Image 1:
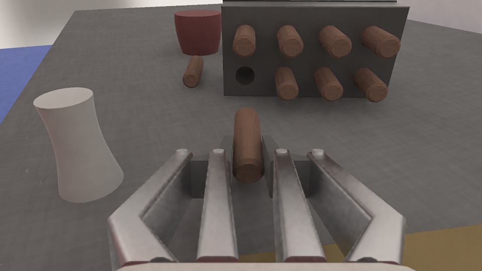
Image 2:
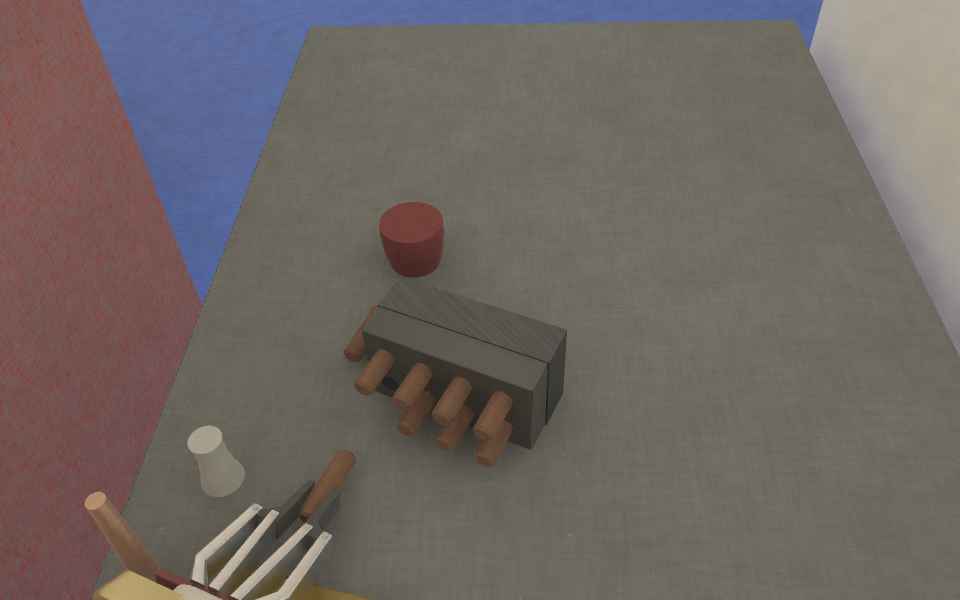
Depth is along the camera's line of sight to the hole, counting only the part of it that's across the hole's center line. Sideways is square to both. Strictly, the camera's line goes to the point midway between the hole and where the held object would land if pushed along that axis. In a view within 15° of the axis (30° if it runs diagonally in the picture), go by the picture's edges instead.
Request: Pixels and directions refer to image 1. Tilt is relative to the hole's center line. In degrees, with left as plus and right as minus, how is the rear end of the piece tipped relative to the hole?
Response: -2°
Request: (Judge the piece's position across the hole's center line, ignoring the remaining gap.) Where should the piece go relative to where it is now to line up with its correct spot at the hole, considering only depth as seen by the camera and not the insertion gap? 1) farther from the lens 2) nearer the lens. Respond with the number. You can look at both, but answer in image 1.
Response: 2
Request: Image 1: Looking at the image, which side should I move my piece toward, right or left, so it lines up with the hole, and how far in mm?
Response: Left, 3.1 mm
